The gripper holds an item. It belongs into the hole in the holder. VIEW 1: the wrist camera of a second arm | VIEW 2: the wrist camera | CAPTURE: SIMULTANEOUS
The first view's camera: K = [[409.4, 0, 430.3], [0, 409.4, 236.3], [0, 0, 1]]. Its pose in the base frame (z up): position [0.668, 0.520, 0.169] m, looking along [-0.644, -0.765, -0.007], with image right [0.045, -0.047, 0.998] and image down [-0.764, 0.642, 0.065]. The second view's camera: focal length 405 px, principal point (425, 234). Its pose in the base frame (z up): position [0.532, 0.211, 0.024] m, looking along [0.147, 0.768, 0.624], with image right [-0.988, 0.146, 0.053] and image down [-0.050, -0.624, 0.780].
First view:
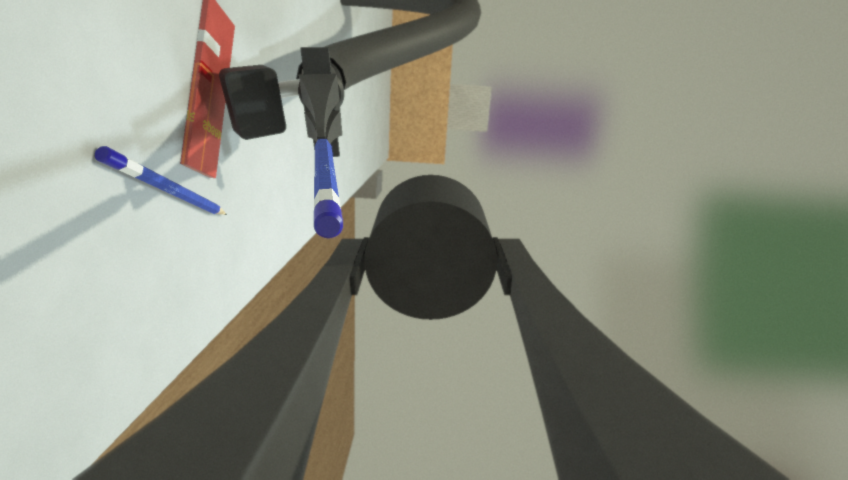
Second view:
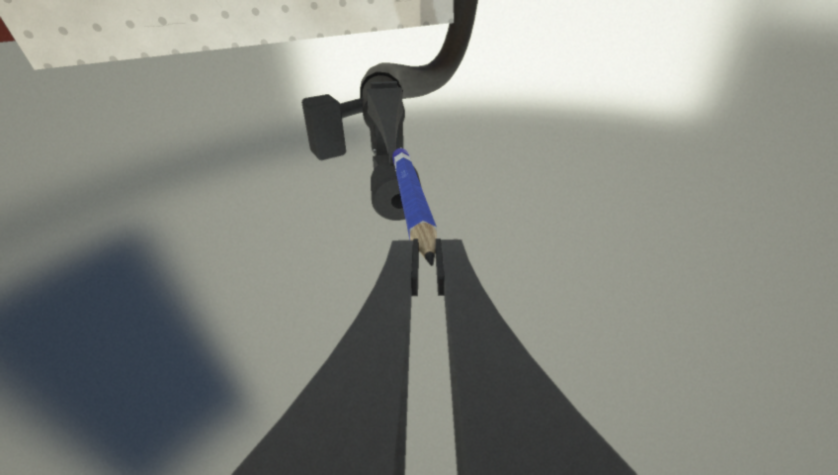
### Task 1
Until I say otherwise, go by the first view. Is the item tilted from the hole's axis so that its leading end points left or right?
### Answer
Right
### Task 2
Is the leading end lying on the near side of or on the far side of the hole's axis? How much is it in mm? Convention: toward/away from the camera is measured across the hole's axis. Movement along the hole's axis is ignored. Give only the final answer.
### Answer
Far side, 11.8 mm
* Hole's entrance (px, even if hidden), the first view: (433, 229)
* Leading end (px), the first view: (328, 226)
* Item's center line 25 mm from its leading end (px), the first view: (326, 201)
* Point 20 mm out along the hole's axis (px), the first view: (432, 207)
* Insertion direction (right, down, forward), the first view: [0.00, 0.41, -0.91]
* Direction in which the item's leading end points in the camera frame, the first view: [0.25, 0.41, -0.88]
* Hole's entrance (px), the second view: (399, 201)
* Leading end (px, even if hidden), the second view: (400, 156)
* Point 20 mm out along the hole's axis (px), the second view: (402, 218)
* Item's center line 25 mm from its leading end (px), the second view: (403, 165)
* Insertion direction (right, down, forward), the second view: [-0.13, -0.59, 0.80]
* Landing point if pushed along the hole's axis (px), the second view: (399, 151)
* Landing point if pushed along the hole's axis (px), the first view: (324, 233)
